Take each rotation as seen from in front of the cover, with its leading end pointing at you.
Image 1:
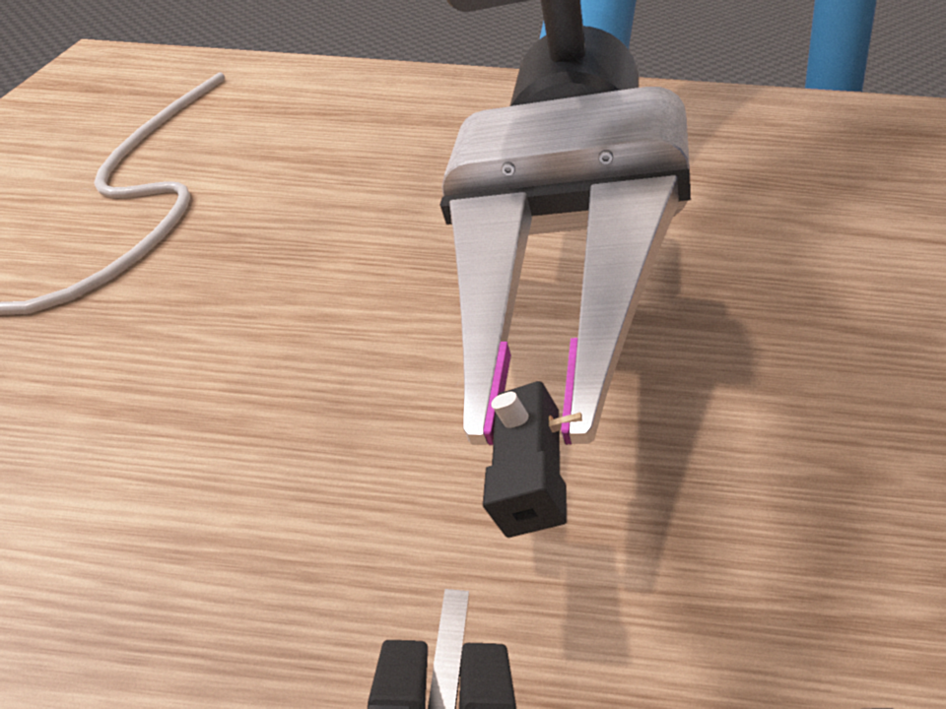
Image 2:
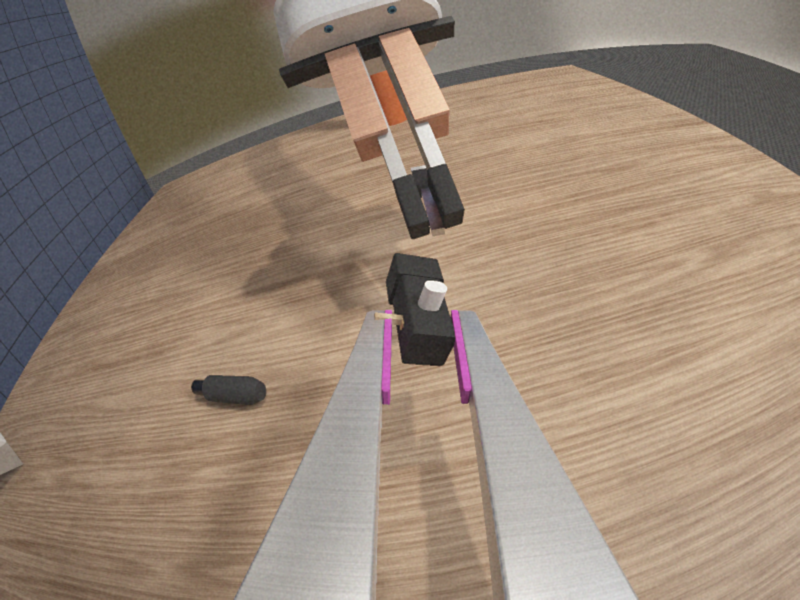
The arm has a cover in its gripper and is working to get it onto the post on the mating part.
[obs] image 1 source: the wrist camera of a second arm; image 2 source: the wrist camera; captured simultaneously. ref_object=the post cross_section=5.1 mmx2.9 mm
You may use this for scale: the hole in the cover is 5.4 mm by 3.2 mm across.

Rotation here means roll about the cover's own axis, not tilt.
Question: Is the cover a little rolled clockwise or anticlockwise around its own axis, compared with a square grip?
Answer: Anticlockwise
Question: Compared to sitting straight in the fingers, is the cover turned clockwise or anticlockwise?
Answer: Anticlockwise
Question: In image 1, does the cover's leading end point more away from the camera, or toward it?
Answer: Toward
